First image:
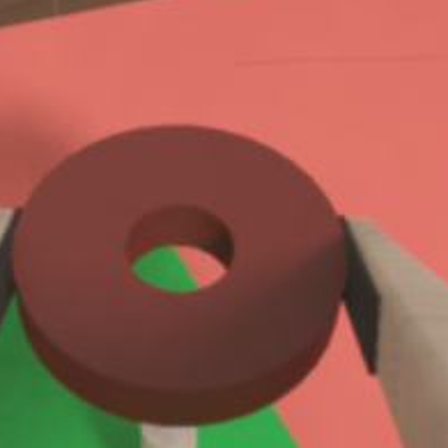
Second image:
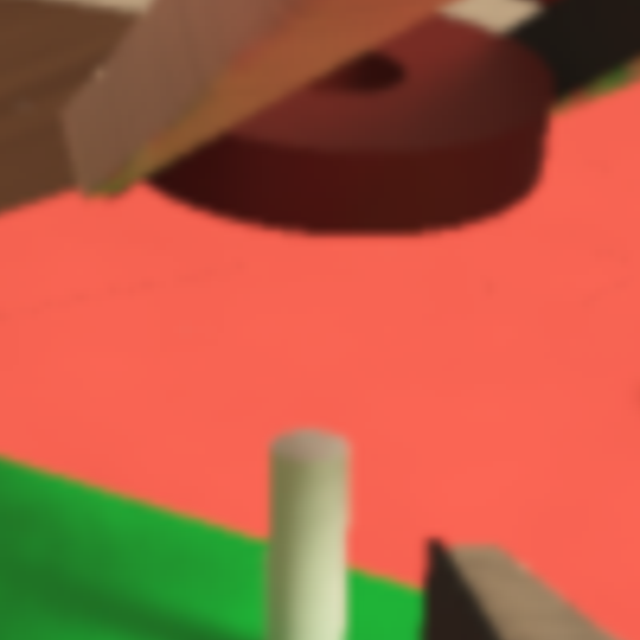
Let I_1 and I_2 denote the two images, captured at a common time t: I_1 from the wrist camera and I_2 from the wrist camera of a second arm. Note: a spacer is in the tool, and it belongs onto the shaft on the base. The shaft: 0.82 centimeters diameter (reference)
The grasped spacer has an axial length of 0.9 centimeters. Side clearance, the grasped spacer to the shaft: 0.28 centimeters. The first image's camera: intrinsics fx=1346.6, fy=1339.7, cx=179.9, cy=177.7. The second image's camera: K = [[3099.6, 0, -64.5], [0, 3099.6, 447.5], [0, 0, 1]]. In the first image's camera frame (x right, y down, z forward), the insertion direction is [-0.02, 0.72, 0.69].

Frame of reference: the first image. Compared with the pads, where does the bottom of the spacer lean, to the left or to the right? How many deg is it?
Left, 1 degree
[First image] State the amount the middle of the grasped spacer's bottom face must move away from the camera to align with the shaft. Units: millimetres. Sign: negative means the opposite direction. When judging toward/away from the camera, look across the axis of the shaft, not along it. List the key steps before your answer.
The first image: bottom at [178, 287], shaft at [168, 425]
The second image: bottom at [327, 152], shaft at [309, 445]
Let g be the gap along the axis, d the offset away from the first image's camera, and s the offset to the right in the first image
s ≈ 0.9 mm
In the first image it looks 17.8 mm out along the axis: 0.58 g + 0.81 d = 17.8
In the second image it looks 28.8 mm out along the axis: 0.92 g + 0.34 d + 0.19 s = 28.8
Solving: g = 31.3 mm, d = -0.4 mm
Final answer: 0.4
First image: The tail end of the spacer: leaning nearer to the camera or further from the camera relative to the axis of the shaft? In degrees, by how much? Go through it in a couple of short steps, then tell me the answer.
If it were straight, the spacer would be seen about 42° from end-on
It's seen about 36° from end-on
Its tail end leans 42 - 36 = 6° nearer to the camera, so its bottom points further from the camera
Final answer: Nearer, 6 degrees
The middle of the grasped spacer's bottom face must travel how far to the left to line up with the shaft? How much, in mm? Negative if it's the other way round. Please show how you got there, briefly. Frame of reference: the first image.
Bottom at [178, 287], shaft at [168, 425]
Gap along the axis ≈ 31.3 mm
Pushed straight on, it lands at [174, 429]
Its miss has a component of 5.9 px to the right
Scale that way ≈ 6.81 px/mm
Offset = 5.9 / 6.81 = 0.9 mm
Final answer: 0.9
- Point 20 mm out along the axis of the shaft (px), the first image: [170, 339]
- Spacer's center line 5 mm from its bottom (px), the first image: [179, 264]
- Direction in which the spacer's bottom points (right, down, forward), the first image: [-0.03, 0.65, 0.76]
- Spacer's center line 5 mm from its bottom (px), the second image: [332, 104]
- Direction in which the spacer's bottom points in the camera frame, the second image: [-0.02, 0.88, 0.47]
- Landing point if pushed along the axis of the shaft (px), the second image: [319, 445]
